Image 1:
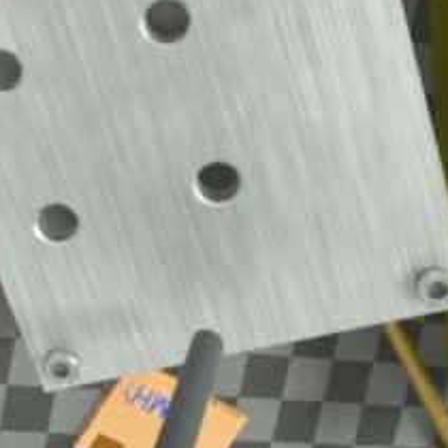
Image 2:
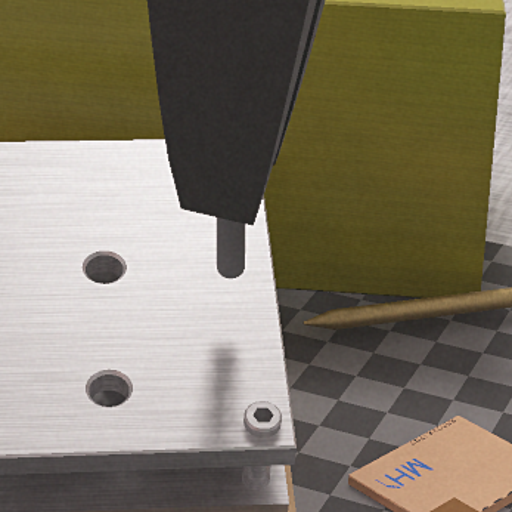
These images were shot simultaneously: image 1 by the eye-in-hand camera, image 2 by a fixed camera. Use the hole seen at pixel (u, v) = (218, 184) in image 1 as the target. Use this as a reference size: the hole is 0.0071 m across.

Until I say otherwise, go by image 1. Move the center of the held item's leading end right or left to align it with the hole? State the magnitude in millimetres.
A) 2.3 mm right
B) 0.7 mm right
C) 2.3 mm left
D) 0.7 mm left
A

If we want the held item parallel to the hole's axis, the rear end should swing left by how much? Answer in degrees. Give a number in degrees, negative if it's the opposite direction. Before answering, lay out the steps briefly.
Leading end at (207, 343)
20 mm back along its center line: (182, 423)
If it were straight, that would be at (208, 428)
The difference has a component of 26.6 px left
At about 7.21 px/mm, that's 26.6 / 7.21 = 3.7 mm
Its rear end leans asin(3.7 / 20) = 11° that way, so its leading end points right
=> -11

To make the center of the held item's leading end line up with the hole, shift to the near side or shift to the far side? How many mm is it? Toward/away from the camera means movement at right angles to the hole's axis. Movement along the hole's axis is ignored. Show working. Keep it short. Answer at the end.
Image 1: leading end at (207, 343), hole at (218, 184)
Image 2: leading end at (230, 266), hole at (104, 267)
Let g be the gap along the axis, d the offset away from image 1's camera, and s the offset to the right in image 1
s ≈ -2.3 mm
In image 1 it looks 25.6 mm out along the axis: 0.41 g + 0.91 d + 0.02 s = 25.6
In image 2 it looks 0.3 mm out along the axis: 0.66 g - 0.16 d + 0.73 s = 0.3
Solving: g = 8.9 mm, d = 24.2 mm
=> 24.2 mm to the near side

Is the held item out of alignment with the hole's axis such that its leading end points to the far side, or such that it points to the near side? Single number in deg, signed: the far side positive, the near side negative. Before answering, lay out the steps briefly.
Leading end at (207, 343)
20 mm back along its center line: (182, 423)
If it were straight, that would be at (208, 428)
The difference has a component of 2.6 px to the near side
At about 5.97 px/mm, that's 2.6 / 5.97 = 0.4 mm
Its rear end leans asin(0.4 / 20) = 1° that way, so its leading end points to the far side
=> +1

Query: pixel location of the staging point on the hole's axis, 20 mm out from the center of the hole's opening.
(220, 243)

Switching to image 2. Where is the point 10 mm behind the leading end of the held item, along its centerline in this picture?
(230, 236)

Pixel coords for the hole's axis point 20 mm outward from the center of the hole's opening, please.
(105, 193)

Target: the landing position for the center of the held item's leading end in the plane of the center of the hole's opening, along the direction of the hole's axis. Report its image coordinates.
(227, 298)

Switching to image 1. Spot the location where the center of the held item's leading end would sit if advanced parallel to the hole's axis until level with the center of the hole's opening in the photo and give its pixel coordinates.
(207, 312)

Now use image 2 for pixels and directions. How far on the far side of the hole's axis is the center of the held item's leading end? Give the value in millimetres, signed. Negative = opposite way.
-6.3

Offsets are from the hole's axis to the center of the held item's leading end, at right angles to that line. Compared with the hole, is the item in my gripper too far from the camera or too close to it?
It's too close to the camera.

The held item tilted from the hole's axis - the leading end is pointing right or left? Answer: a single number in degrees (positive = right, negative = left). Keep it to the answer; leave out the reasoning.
+3
